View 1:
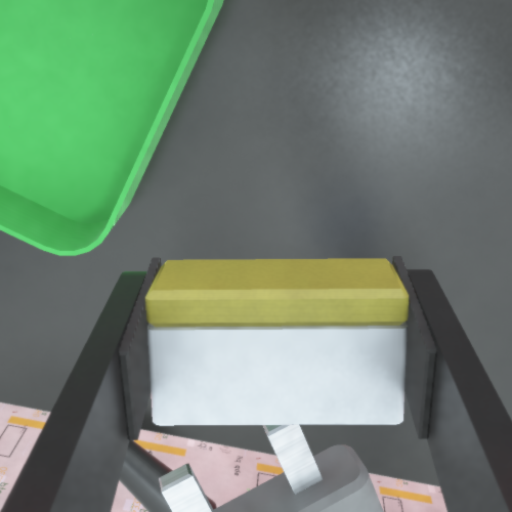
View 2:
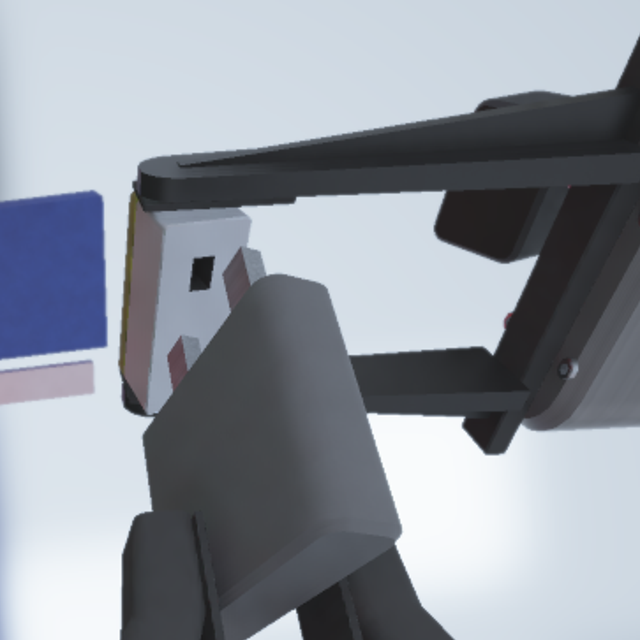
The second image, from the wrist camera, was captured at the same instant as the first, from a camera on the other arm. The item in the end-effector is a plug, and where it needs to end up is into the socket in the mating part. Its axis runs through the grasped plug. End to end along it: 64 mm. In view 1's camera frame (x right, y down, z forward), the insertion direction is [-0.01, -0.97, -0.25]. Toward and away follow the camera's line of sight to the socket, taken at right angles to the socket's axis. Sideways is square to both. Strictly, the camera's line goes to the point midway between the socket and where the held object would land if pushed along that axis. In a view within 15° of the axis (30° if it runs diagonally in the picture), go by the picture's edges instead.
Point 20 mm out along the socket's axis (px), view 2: (231, 368)
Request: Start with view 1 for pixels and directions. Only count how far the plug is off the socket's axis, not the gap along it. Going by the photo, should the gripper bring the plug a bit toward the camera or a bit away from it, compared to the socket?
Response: A bit toward the camera, 3.2 mm.
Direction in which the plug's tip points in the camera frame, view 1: [-0.34, -0.86, -0.38]
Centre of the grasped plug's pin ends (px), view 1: (227, 447)
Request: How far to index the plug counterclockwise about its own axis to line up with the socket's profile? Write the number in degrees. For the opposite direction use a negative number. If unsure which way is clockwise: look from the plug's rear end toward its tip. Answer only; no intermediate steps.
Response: 16.8
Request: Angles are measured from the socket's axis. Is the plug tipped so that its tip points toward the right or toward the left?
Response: Its tip points toward the left.
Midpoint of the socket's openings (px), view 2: (194, 324)
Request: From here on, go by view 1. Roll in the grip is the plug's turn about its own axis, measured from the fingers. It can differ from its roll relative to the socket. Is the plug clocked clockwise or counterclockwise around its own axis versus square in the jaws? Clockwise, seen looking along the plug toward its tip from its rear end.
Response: Clockwise
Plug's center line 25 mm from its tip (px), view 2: (230, 406)
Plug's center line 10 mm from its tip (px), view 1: (245, 485)
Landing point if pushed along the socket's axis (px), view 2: (187, 282)
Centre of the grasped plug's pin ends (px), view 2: (209, 305)
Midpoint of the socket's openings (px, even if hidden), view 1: (277, 398)
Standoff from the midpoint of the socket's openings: 11.9 mm
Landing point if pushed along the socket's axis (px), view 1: (225, 391)
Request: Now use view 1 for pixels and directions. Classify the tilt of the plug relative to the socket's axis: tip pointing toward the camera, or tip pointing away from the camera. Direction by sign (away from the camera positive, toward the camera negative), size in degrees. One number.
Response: -8.6
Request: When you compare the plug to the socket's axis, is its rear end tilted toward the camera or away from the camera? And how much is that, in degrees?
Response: Away, 8.6°
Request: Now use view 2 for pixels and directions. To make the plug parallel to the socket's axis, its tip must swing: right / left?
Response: Left
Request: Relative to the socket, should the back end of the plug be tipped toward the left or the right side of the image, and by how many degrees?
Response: Toward the right side, 19.7 degrees
